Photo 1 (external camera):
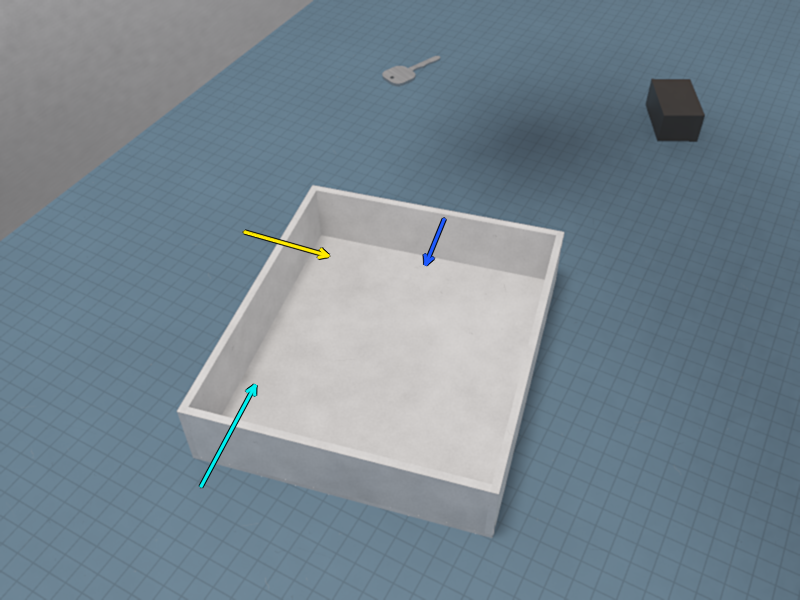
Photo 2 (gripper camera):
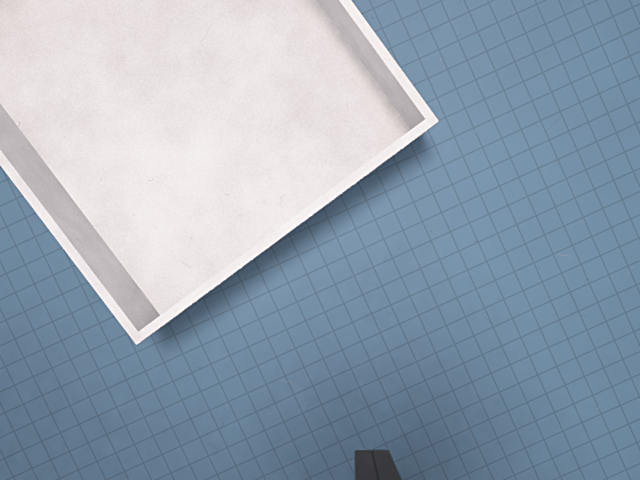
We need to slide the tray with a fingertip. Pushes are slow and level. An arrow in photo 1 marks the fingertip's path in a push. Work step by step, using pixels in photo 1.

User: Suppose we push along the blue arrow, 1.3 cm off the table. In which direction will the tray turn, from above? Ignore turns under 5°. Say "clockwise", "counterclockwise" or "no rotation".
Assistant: Center of mass: (390, 347)
Path: (444, 219) to (425, 263)
Looking along the push, its line passes 0.1 cm left of the center of mass.
That leaves almost no lever to turn it.
Answer: no rotation
